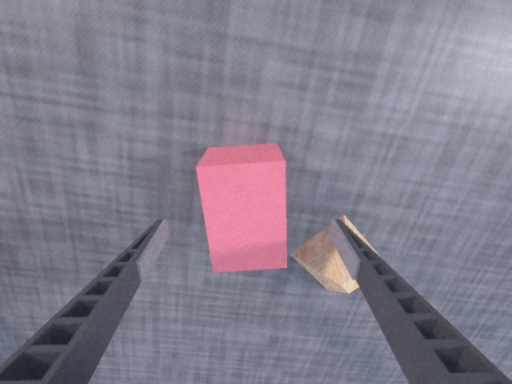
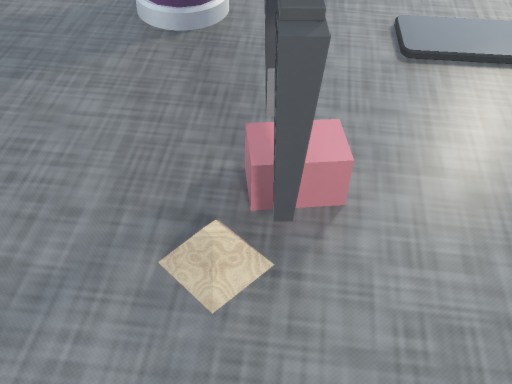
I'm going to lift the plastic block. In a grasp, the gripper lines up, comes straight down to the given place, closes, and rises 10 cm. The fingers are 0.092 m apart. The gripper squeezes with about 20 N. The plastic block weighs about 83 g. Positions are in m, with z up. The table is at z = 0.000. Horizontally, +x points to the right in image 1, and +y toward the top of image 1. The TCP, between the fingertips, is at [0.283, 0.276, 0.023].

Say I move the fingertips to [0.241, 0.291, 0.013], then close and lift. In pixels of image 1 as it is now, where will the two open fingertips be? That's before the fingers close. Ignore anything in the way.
[95, 198] and [254, 198]

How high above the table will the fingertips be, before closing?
0.013 m

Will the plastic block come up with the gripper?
No.

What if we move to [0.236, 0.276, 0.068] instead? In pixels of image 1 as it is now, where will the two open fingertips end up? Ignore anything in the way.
[14, 288] and [247, 286]

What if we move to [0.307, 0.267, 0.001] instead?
[216, 221] and [353, 221]
